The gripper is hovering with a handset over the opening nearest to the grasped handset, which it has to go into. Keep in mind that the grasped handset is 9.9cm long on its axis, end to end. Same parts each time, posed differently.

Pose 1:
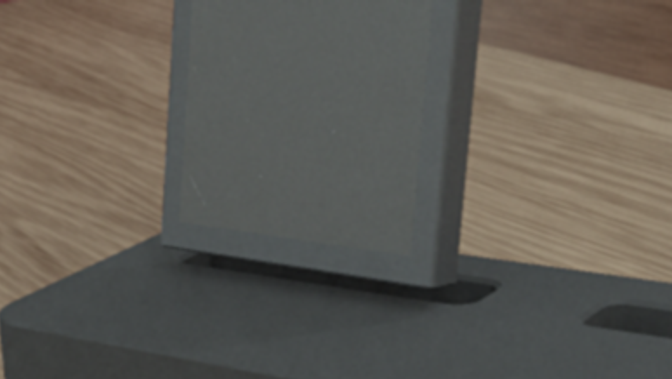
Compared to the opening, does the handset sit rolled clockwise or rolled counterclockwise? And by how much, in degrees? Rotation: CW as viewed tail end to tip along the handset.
0 degrees
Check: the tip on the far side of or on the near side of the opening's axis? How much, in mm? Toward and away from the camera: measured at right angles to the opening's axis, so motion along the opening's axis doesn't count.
7 mm to the near side
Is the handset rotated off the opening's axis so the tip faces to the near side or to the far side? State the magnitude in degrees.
9 degrees to the near side

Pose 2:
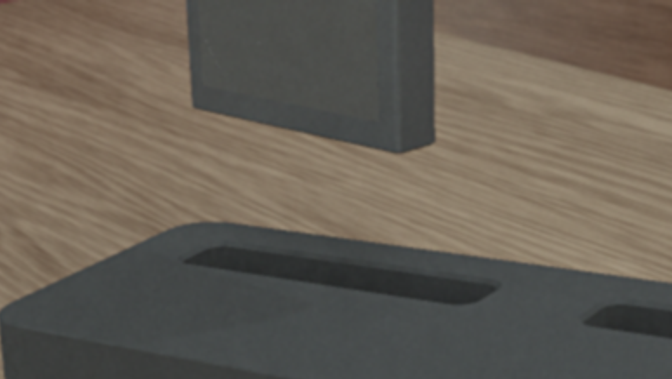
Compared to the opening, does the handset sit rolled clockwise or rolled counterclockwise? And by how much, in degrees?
16 degrees clockwise
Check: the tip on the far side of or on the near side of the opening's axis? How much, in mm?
9 mm to the far side
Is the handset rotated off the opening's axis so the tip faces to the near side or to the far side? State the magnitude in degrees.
0 degrees

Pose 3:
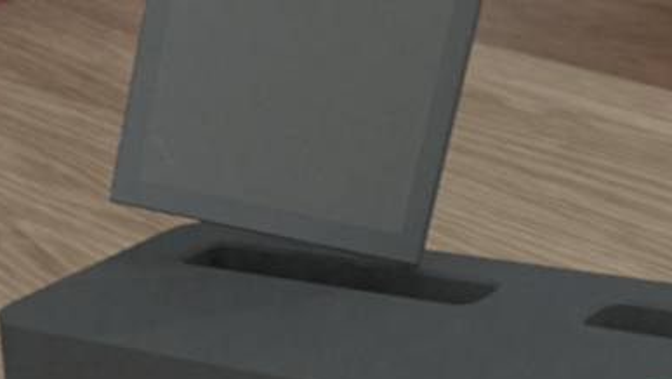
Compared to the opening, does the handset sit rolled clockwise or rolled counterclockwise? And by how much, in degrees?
28 degrees counterclockwise
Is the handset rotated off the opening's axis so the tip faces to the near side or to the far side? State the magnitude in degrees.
7 degrees to the near side

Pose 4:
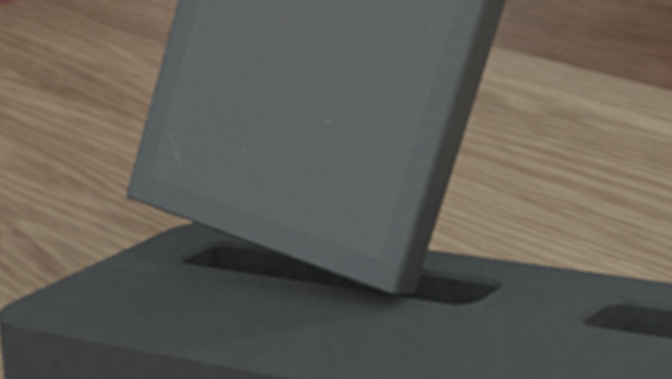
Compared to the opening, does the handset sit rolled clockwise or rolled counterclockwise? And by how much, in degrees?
3 degrees counterclockwise
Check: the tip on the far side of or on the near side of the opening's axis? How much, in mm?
5 mm to the near side
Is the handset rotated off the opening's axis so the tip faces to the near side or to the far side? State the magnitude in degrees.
9 degrees to the near side

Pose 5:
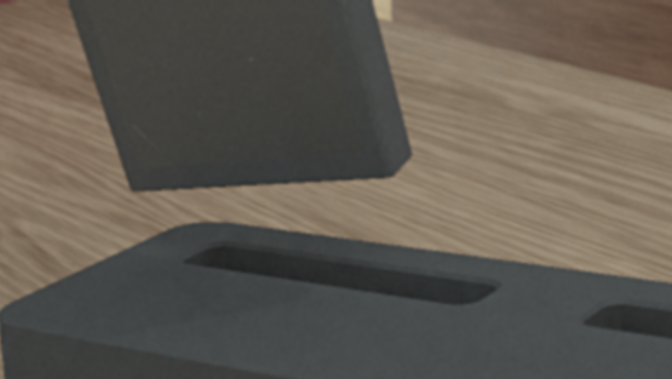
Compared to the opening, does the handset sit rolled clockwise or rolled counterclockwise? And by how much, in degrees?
3 degrees counterclockwise
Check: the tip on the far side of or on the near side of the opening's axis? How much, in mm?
9 mm to the far side
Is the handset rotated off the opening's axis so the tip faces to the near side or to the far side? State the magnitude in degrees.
7 degrees to the far side

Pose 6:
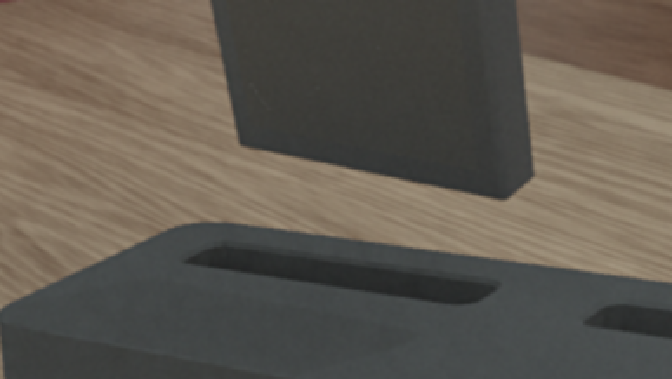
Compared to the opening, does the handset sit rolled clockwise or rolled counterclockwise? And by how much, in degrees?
7 degrees clockwise
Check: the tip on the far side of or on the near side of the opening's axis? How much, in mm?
10 mm to the near side
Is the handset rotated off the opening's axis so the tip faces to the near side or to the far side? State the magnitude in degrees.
13 degrees to the far side

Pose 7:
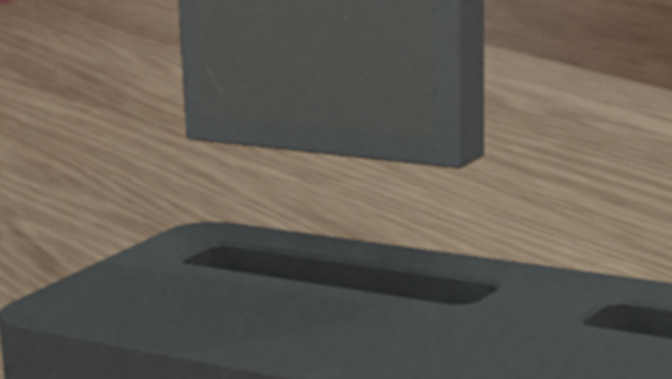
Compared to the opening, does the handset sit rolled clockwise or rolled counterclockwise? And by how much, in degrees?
0 degrees
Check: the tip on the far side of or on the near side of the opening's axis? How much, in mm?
0 mm
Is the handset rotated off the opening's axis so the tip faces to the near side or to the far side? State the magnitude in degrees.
0 degrees

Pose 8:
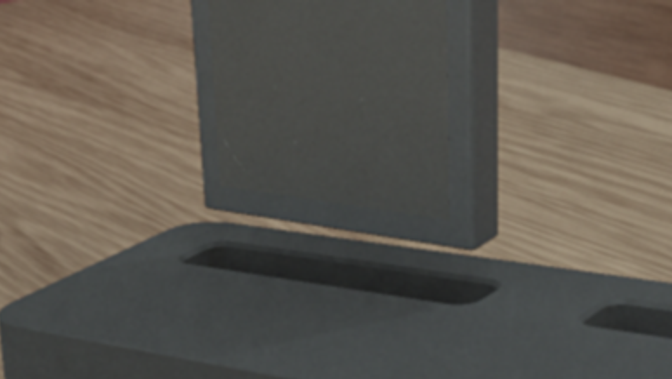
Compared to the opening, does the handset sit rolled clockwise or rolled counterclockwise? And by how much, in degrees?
1 degree clockwise
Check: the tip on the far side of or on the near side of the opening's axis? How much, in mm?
1 mm to the near side
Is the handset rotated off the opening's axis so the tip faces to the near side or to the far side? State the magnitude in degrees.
2 degrees to the far side
